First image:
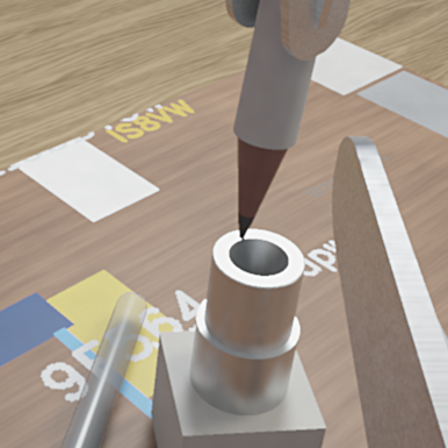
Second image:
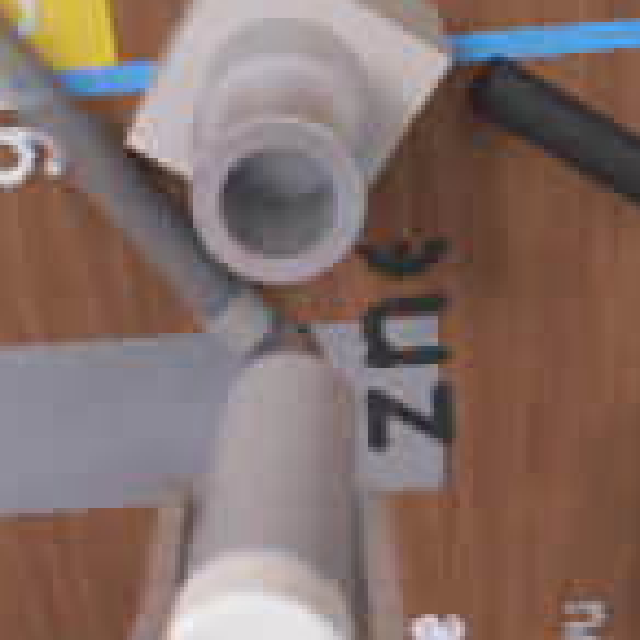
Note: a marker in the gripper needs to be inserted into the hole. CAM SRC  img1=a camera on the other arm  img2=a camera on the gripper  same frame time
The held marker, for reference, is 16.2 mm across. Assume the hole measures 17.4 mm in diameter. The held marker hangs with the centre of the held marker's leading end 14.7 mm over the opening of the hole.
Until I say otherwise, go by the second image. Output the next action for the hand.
Swing the marker's back end 2.6 deg right and 8.0 deg to the far side, pivoting on its leading end. Shift the marker 4.4 mm left and 12.8 mm to the near side. Then guide it straight in.
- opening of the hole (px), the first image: (258, 256)
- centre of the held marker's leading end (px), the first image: (241, 237)
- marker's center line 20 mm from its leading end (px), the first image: (256, 169)
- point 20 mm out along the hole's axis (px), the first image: (268, 198)
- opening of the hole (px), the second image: (278, 204)
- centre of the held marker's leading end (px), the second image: (304, 330)
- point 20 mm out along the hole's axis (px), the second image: (274, 262)
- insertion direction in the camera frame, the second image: [0.03, -0.54, 0.84]
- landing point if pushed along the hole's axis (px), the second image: (305, 285)
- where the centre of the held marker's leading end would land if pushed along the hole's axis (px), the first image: (234, 281)

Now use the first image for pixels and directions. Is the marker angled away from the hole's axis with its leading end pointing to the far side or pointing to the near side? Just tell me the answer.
near side

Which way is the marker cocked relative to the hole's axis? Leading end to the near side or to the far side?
near side
